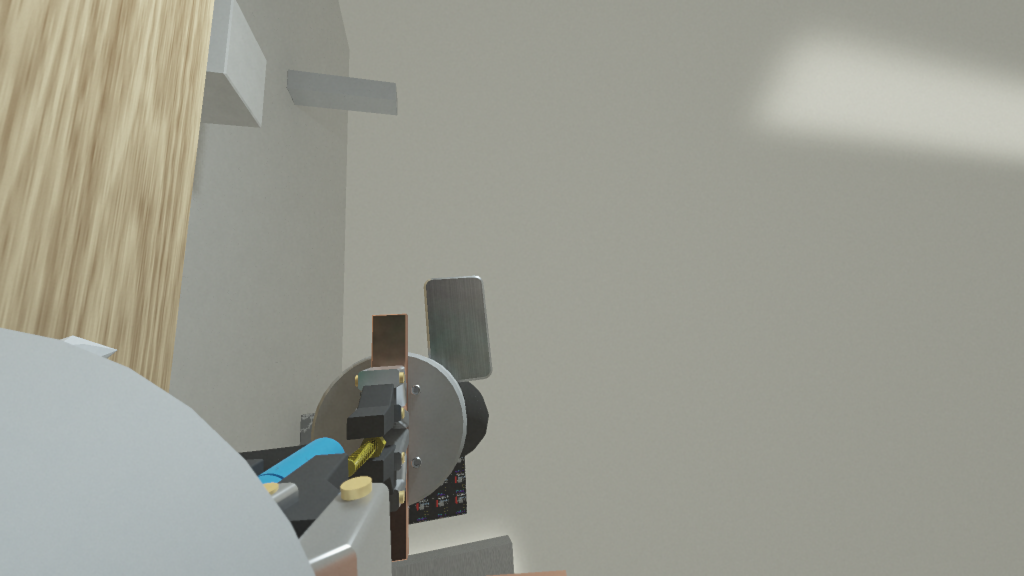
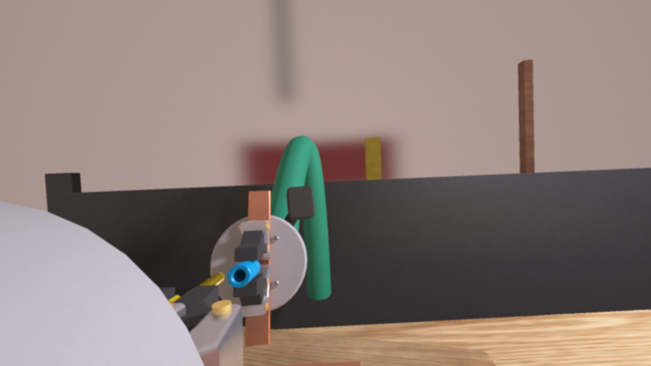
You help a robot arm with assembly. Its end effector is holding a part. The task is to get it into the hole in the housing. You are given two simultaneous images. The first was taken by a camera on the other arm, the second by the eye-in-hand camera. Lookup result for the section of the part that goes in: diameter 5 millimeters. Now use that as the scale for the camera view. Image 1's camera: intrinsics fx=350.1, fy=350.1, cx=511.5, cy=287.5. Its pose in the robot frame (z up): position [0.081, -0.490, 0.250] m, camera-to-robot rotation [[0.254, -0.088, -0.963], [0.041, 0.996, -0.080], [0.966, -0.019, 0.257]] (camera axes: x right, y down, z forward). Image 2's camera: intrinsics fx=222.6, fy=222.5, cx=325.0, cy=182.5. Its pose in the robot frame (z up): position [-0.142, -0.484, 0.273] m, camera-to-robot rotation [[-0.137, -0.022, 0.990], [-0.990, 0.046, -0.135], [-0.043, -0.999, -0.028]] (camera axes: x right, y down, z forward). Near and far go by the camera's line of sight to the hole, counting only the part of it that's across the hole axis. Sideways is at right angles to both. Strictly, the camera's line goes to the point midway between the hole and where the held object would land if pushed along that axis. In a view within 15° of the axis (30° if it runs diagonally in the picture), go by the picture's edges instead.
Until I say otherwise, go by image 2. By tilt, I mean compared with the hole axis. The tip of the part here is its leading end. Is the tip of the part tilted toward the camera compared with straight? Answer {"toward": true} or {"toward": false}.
{"toward": true}

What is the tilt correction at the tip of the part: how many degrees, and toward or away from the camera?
11° away from the camera

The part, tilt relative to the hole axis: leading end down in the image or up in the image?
Up

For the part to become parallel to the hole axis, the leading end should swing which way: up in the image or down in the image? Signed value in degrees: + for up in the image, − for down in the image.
-4

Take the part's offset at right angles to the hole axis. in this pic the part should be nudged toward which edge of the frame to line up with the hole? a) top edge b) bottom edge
b

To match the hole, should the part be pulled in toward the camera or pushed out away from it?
Pulled in

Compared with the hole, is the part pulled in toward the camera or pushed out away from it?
Pushed out

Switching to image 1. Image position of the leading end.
[347, 468]

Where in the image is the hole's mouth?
[324, 459]

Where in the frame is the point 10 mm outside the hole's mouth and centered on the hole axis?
[342, 445]

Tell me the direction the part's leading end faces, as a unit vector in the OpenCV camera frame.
[0.14, -0.22, -0.96]

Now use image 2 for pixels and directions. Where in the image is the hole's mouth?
[238, 276]

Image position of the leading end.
[219, 277]

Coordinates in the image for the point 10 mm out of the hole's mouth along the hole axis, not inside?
[233, 279]

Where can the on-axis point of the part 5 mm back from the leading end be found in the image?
[214, 281]

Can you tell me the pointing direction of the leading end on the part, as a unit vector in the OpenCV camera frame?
[0.01, 0.08, 1.00]

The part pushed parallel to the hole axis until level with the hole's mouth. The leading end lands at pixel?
[225, 274]

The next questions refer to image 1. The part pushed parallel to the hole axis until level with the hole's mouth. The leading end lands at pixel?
[330, 484]
